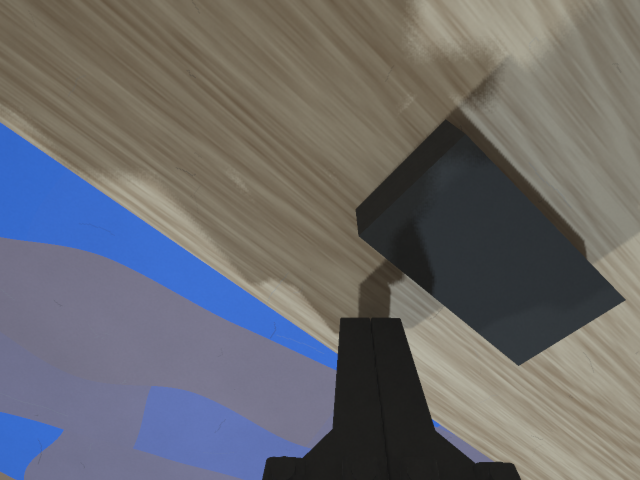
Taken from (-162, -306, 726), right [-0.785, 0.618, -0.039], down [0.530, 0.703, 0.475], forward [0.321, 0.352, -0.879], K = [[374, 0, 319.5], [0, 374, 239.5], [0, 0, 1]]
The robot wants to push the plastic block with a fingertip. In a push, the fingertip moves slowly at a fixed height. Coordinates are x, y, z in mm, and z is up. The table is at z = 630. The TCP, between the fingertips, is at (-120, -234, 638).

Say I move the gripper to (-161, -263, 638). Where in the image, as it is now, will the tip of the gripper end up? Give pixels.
(436, 196)

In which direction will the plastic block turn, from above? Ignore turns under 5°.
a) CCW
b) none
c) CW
c

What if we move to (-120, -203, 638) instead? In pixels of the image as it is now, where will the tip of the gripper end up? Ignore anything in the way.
(421, 395)

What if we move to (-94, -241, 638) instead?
(291, 363)
